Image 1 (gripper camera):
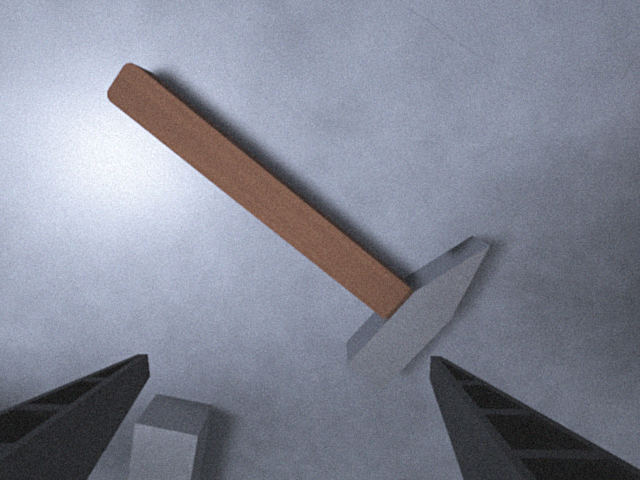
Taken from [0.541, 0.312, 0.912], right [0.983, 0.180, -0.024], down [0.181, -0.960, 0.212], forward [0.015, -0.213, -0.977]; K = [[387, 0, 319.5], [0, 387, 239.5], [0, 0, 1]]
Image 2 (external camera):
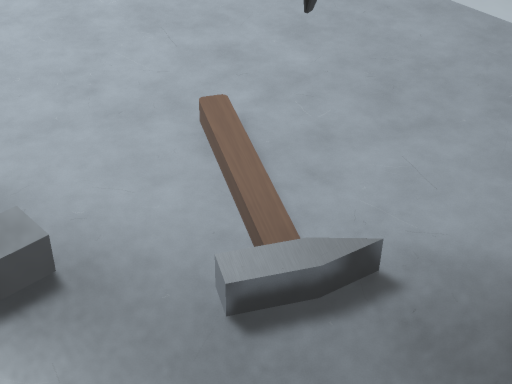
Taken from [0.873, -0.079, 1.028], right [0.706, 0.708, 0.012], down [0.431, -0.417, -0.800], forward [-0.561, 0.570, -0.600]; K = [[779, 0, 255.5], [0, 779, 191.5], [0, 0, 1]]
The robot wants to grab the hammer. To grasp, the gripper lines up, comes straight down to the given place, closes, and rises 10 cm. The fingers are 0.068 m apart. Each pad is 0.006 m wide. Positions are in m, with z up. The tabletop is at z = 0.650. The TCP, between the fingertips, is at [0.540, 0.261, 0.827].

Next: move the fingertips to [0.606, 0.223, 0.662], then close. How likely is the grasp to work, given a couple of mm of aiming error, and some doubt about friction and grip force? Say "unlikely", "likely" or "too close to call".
too close to call
